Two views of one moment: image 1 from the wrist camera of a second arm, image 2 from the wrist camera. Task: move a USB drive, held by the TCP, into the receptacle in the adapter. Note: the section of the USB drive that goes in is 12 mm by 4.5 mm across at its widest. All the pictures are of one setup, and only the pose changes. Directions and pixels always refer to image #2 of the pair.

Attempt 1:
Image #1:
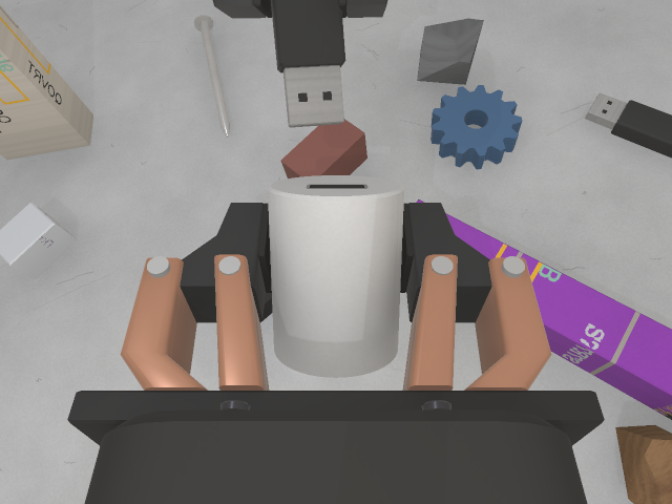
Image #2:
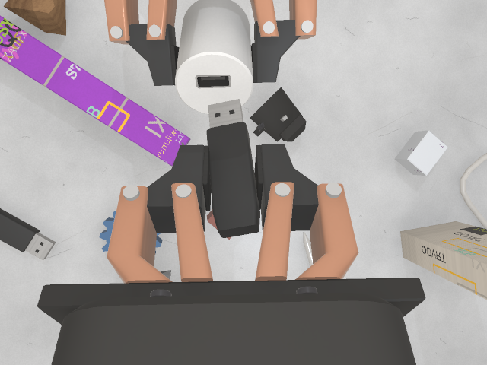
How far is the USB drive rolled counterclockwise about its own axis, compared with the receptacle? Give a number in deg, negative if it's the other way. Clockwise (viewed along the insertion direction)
+10
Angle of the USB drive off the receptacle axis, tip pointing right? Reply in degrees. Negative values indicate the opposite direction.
-5
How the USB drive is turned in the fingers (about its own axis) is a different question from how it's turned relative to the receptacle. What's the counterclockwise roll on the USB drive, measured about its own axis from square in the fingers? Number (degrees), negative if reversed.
+11
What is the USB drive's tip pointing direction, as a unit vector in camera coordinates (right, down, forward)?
[-0.11, -0.87, 0.48]

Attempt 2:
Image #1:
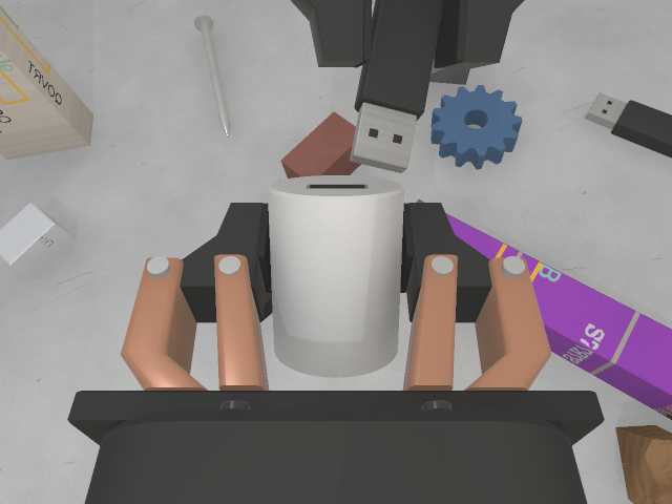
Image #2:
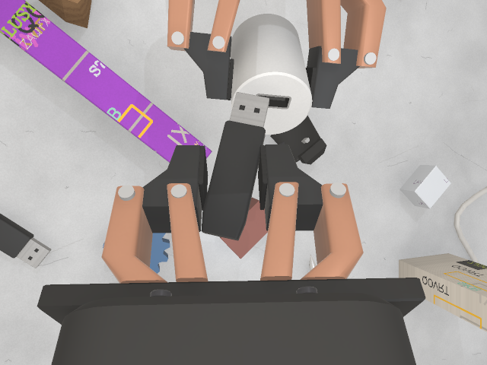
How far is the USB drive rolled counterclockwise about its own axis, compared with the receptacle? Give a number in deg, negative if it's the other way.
+7
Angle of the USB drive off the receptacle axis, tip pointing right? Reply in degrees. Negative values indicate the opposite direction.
+17
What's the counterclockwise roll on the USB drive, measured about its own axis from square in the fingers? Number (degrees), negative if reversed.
+3
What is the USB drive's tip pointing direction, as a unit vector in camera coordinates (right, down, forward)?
[0.22, -0.95, 0.23]

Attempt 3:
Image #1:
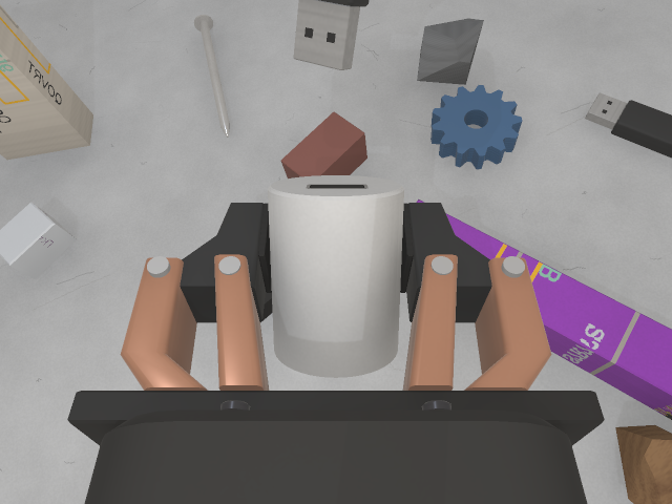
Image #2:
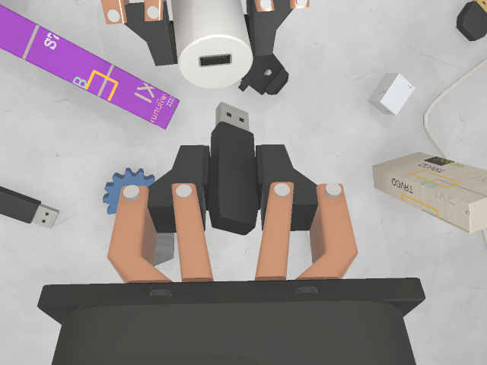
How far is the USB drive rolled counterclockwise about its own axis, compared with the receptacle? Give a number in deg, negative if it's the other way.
-29
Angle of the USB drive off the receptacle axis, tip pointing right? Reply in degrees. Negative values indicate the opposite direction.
+7
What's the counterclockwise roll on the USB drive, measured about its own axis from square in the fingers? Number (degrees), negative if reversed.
-29
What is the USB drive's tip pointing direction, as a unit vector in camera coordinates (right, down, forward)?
[-0.03, -0.81, 0.59]

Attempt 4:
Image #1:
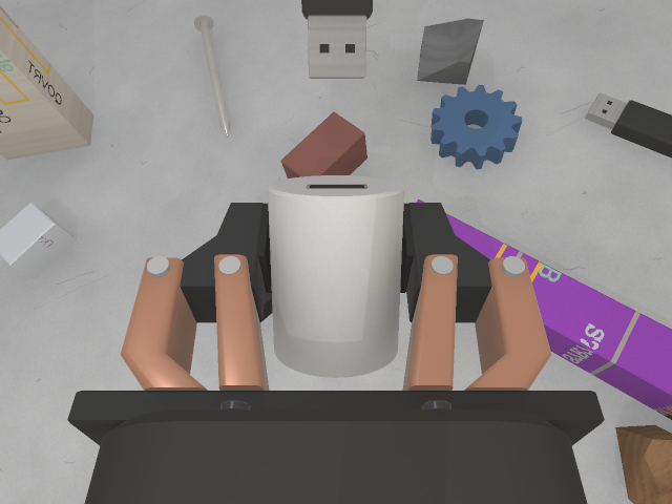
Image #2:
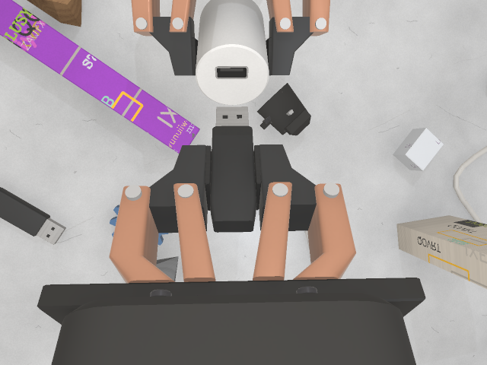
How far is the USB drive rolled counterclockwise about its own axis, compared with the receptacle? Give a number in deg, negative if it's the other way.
0
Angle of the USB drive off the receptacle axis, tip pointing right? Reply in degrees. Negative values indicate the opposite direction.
0
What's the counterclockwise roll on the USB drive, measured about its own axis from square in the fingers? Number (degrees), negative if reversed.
0
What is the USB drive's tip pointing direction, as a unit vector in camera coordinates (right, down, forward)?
[-0.03, -0.81, 0.59]
